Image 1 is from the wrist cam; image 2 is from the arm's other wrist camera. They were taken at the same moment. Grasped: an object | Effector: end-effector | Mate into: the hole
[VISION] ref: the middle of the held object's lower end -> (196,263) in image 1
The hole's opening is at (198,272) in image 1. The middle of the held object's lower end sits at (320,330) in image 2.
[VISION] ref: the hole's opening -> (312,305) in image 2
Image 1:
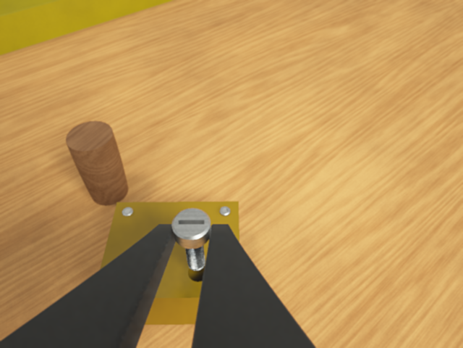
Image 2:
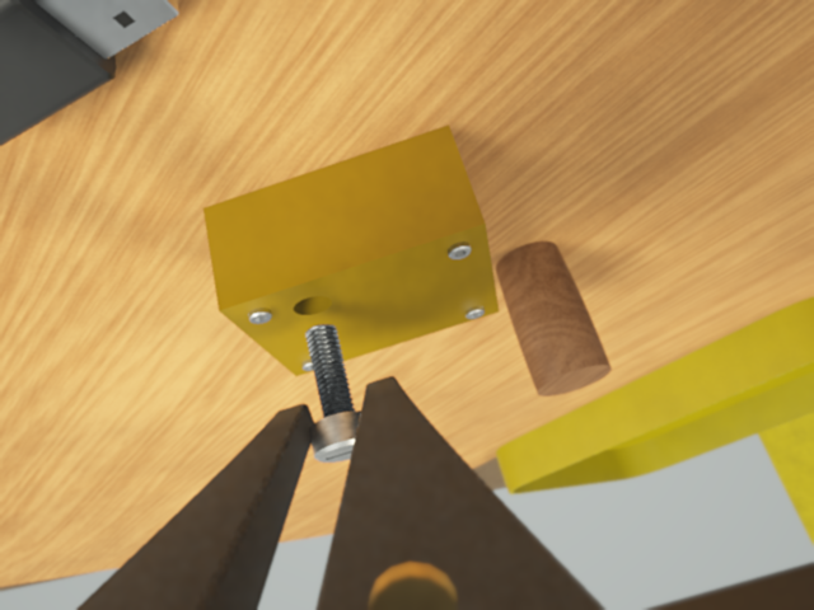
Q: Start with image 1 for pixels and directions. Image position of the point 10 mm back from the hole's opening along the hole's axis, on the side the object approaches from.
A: (196,257)
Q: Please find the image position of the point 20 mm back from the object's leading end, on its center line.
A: (192,229)
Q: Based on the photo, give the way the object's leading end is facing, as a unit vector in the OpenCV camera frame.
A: [0.00, 0.68, 0.73]
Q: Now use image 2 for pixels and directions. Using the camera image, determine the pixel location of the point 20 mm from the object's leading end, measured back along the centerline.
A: (343,433)
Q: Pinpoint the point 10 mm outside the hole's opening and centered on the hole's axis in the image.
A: (323,353)
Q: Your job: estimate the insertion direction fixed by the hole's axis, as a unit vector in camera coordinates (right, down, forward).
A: [-0.25, -0.87, 0.42]
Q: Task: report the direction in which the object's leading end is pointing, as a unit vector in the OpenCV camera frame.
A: [-0.25, -0.87, 0.42]
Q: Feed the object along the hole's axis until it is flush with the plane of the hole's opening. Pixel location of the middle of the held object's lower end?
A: (315,306)
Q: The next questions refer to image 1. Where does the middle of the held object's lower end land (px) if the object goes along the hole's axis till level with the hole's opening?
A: (197,270)
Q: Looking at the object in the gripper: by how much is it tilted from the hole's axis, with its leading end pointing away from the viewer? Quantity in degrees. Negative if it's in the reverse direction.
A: 0
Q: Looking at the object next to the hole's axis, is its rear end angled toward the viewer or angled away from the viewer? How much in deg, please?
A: 0°
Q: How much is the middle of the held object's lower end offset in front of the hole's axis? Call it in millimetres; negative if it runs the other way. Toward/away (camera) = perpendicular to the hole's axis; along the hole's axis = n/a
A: -0.6
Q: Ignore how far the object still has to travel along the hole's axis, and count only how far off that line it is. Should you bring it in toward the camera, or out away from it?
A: In toward the camera
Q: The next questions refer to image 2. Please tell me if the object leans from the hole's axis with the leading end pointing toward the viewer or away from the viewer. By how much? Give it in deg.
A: 0°
